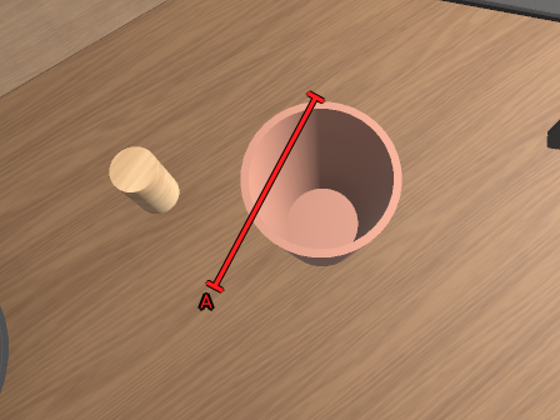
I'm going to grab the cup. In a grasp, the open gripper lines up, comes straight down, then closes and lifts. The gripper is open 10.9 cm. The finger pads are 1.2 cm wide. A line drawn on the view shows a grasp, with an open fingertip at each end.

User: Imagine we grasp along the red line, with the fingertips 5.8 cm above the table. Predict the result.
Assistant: It slips out as the fingers close.
